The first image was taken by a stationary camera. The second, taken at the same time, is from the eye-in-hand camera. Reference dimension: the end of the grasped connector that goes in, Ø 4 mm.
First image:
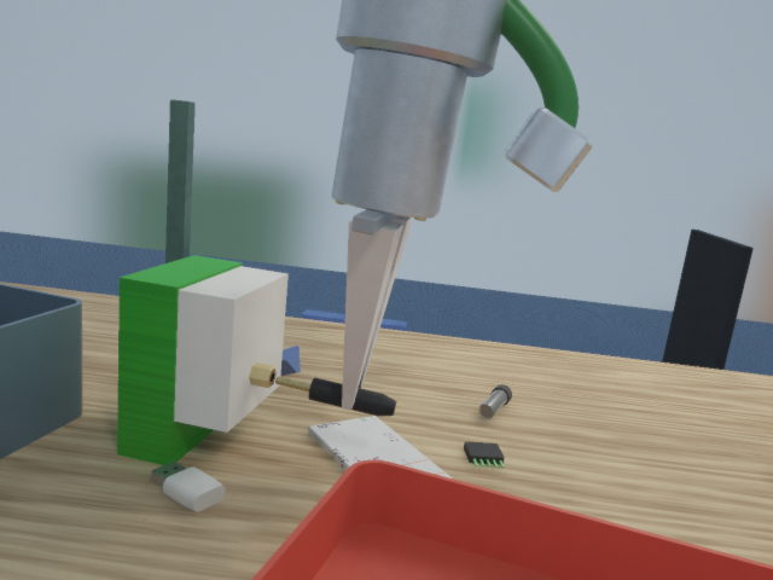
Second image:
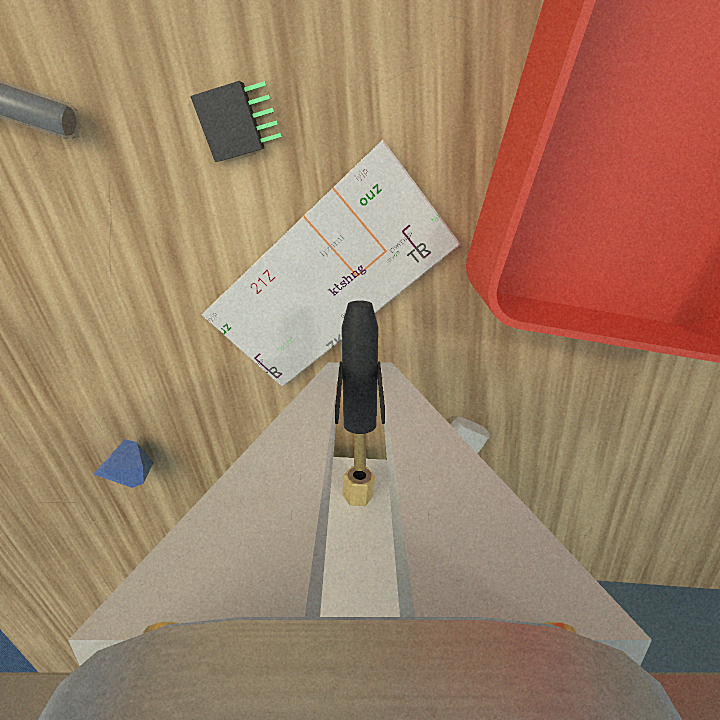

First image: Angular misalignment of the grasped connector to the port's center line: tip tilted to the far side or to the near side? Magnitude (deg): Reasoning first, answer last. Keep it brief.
If it were straight, the grasped connector would be seen about 71° from end-on
It's seen about 76° from end-on
Its tail end leans 76 - 71 = 5° to the far side, so its tip points to the near side
=> Near side, 5°
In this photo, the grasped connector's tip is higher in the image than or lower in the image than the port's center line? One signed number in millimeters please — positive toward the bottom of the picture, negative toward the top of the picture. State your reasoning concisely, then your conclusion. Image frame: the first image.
Tip at (276, 379), port at (272, 377)
Gap along the axis ≈ 2.1 mm
Pushed straight in, it lands at (272, 379)
Its miss has a component of 1.8 px toward the bottom of the picture
Scale that way ≈ 2.08 px/mm
Offset = 1.8 / 2.08 = 0.9 mm
=> +0.9
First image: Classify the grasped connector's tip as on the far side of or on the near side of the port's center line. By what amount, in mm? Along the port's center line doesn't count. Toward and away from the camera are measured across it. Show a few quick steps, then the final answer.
The first image: tip at (276, 379), port at (272, 377)
The second image: tip at (359, 468), port at (359, 475)
Let g be the gap along the axis, d the offset away from the first image's camera, and s the offset downward in the first image
s ≈ 0.9 mm
In the first image it looks 2.1 mm out along the axis: 0.94 g + 0.34 d = 2.1
In the second image it looks -0.1 mm across the axis (right is positive): -0.94 d + 0.34 s = -0.1
Solving: g = 2.1 mm, d = 0.4 mm
=> Far side, 0.4 mm
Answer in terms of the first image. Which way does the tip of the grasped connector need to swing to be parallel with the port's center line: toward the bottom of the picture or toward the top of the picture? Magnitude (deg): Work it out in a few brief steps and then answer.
Tip at (276, 379)
50 mm back along its center line: (376, 403)
If it were straight, that would be at (375, 399)
The difference has a component of 4.6 px toward the bottom of the picture
At about 2.14 px/mm, that's 4.6 / 2.14 = 2.1 mm
Its tail end leans asin(2.1 / 50) = 2° that way, so its tip points toward the top of the picture
=> Down, 2°
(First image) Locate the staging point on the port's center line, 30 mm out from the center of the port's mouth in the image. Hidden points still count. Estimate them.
(331, 388)
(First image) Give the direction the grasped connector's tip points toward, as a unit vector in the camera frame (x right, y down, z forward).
[-0.97, -0.21, 0.11]
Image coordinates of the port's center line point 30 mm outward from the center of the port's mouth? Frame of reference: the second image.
(365, 403)
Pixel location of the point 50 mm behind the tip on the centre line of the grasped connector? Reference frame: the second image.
(359, 333)
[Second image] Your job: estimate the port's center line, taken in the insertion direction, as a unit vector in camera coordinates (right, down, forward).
[-0.07, 0.88, 0.47]
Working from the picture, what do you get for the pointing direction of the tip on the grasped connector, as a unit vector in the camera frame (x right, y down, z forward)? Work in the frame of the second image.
[0.00, 0.91, 0.40]
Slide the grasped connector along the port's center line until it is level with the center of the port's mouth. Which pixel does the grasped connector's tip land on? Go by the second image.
(359, 473)
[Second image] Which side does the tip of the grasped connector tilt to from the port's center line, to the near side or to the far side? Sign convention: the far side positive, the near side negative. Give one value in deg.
-4
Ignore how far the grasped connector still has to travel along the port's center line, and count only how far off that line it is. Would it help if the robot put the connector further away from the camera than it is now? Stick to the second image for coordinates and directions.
No
